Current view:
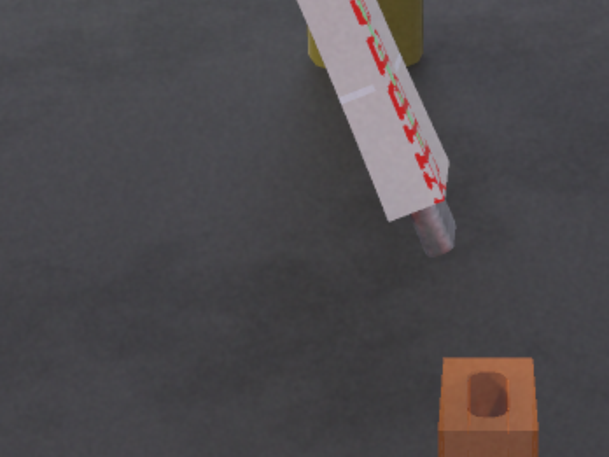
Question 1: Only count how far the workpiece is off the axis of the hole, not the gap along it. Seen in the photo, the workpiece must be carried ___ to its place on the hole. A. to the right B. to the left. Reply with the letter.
A

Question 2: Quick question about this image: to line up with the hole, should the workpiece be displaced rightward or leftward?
It should be displaced rightward.

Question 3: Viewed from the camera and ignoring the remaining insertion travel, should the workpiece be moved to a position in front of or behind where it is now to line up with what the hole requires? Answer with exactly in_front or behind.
in_front

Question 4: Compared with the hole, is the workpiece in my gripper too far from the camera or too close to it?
It's too far from the camera.

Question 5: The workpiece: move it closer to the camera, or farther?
Closer

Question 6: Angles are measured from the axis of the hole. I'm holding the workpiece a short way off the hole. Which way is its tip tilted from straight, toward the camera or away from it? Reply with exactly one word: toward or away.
toward

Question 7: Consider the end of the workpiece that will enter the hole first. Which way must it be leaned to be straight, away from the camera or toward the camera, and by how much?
Away from the camera, 2°

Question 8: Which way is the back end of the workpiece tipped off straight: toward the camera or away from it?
The back end is tipped away from the camera.

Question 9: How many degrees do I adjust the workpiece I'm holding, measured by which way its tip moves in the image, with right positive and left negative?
-22°

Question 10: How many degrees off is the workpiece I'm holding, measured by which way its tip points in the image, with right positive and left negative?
22°
